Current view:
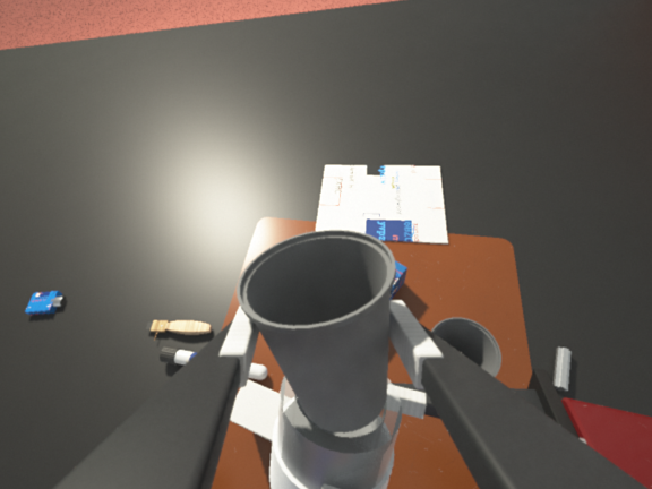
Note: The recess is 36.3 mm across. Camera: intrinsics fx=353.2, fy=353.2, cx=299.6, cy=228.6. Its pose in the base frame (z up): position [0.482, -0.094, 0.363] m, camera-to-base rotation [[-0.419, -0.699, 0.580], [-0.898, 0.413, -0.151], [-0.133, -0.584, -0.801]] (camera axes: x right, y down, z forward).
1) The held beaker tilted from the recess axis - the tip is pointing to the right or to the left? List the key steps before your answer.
Tip at (343, 389)
50 mm back along its center line: (318, 288)
If it were straight, that would be at (363, 277)
The difference has a component of 41.2 px to the left
At about 3.09 px/mm, that's 41.2 / 3.09 = 13.3 mm
Its back end leans asin(13.3 / 50) = 15° that way, so its tip points to the right
Answer: right

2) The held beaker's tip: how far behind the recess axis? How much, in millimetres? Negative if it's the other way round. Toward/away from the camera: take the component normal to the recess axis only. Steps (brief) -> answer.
Tip at (343, 389), recess at (340, 395)
Gap along the axis ≈ 5.4 mm
Pushed straight in, it lands at (341, 400)
Its miss has a component of 4.8 px toward the viewer
Scale that way ≈ 2.01 px/mm
Offset = 4.8 / 2.01 = 2.4 mm
Answer: -2.4

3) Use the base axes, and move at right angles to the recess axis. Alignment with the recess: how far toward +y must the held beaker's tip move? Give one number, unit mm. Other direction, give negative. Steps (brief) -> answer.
Move to the right ≈ -0.6 mm, along [-0.64, -0.77, -0.07]
Move away from the viewer ≈ 2.4 mm, along [0.67, -0.50, -0.55]
y: -0.6 × -0.77 + 2.4 × -0.5 = -0.7 mm
Answer: -0.7

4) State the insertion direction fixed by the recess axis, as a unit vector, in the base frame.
[-0.38, 0.40, -0.83]

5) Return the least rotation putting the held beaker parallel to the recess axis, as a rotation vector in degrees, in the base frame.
[17, 0, -8]

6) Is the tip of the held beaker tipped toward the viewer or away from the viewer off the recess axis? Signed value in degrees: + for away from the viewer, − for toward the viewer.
10

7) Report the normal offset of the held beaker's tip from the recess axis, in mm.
2.5 mm
